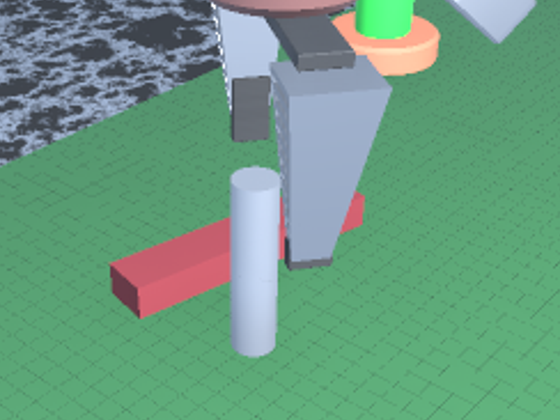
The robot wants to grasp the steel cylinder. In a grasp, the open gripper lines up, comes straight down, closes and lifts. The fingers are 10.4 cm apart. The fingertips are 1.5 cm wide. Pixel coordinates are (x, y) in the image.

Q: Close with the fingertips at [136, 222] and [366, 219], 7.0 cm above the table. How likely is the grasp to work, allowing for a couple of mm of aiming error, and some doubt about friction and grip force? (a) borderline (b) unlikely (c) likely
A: c
